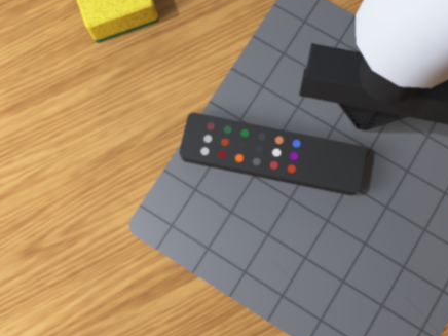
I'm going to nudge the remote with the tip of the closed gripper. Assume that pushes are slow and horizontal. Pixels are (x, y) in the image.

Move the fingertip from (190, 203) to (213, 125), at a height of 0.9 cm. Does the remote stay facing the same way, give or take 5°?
No

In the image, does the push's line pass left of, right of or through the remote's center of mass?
Left of it

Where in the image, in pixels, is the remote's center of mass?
(272, 154)

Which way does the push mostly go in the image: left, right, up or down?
up
